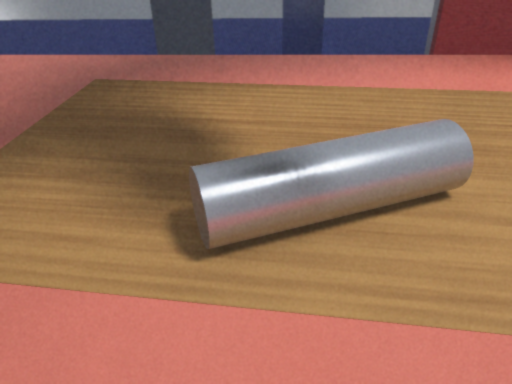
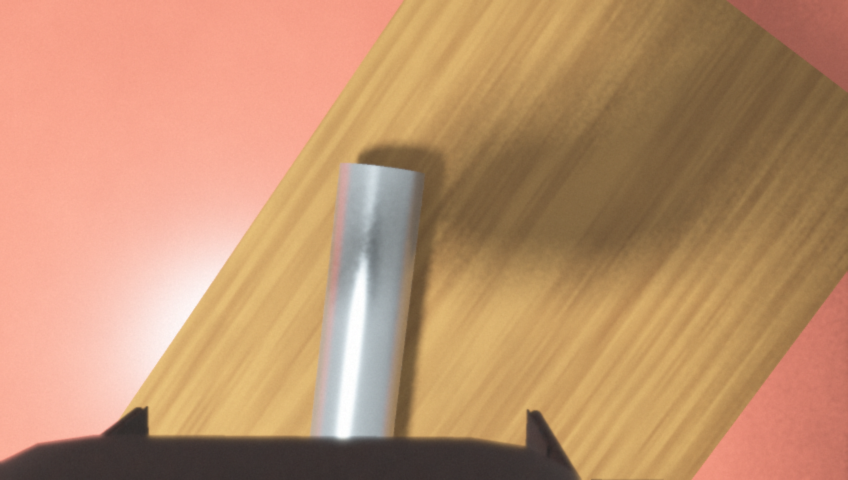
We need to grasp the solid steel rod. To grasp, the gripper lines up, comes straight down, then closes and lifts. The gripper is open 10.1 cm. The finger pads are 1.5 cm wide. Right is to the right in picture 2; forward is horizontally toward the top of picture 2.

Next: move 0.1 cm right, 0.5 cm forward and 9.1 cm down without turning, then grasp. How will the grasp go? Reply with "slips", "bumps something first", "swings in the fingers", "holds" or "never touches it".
slips

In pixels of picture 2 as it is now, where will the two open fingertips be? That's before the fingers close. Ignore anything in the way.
(250, 333) and (485, 336)

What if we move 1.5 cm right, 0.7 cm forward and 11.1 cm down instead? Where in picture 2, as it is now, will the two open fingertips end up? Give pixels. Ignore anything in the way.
(293, 318) and (509, 321)

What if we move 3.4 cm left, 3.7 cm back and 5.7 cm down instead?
(133, 466) and (404, 468)

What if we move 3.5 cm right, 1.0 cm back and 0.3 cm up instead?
(278, 473) and (656, 475)

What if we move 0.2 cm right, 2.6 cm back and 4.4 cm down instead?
(215, 451) and (503, 453)

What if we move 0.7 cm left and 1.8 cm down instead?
(155, 408) and (492, 411)

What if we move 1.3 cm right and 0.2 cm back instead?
(198, 441) and (572, 444)
